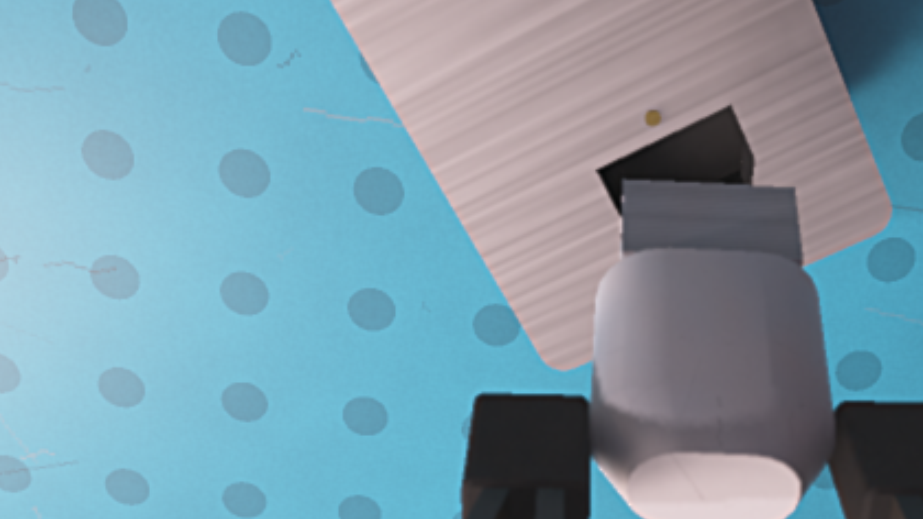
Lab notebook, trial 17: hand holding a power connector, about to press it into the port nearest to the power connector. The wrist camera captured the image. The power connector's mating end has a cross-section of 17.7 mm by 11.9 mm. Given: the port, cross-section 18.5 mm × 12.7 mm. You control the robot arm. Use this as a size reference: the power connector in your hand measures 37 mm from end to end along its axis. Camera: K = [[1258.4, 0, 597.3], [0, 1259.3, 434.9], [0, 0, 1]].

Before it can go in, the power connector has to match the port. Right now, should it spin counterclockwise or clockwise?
counterclockwise
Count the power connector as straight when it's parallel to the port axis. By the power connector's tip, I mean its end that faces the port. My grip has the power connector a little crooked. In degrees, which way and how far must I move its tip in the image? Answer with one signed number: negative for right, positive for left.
6°
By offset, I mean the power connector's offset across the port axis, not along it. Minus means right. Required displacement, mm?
1 mm
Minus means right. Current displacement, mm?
-1 mm
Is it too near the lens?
Yes
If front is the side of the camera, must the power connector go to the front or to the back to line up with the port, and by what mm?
To the back, 4 mm.
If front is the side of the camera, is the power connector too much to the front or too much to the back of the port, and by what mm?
Too much to the front, 4 mm.
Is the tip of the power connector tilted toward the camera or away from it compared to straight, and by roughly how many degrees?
Toward the camera, 15°
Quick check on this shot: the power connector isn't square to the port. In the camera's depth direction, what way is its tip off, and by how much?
Toward the camera, 15°
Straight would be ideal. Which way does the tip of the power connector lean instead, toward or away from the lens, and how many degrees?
Toward the lens, 15°
